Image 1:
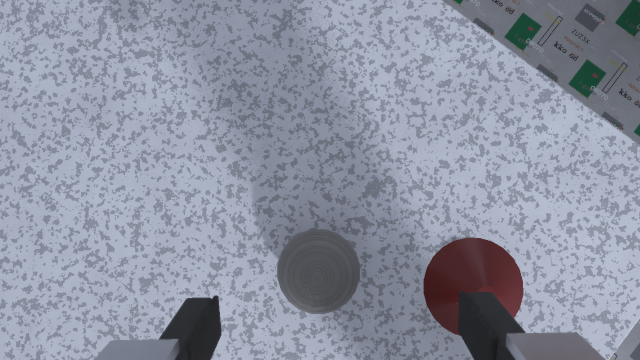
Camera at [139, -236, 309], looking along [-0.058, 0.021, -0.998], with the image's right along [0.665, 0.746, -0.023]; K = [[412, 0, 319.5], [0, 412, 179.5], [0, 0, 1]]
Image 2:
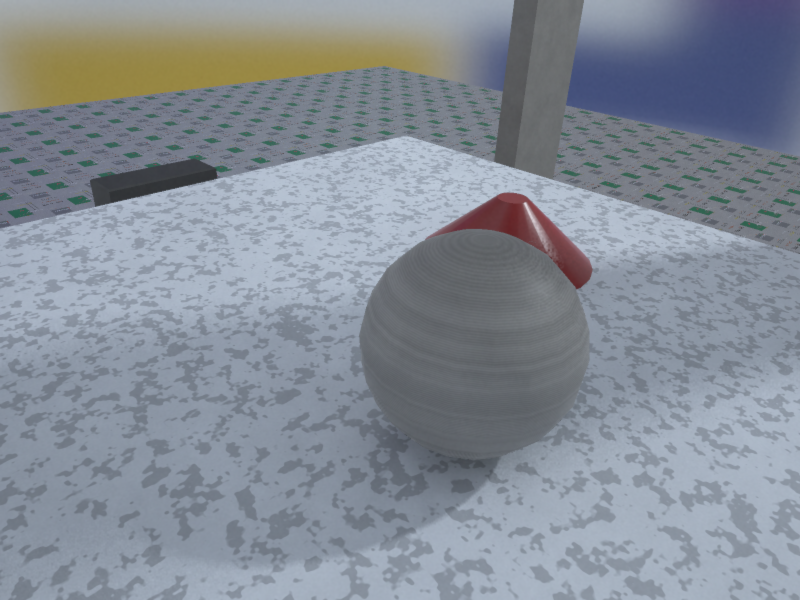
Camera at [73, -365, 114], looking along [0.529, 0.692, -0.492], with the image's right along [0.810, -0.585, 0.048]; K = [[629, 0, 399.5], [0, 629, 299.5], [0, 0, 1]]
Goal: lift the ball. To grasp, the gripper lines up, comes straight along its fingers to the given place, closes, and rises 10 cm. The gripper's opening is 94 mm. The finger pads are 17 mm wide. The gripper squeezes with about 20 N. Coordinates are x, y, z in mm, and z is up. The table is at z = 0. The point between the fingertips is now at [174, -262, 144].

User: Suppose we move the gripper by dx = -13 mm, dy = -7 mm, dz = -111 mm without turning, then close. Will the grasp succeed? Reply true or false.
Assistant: true

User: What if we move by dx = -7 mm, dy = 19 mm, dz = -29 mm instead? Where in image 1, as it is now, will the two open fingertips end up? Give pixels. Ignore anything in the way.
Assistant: [256, 259] and [458, 254]

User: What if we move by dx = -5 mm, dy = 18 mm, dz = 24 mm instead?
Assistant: [232, 286] and [509, 281]
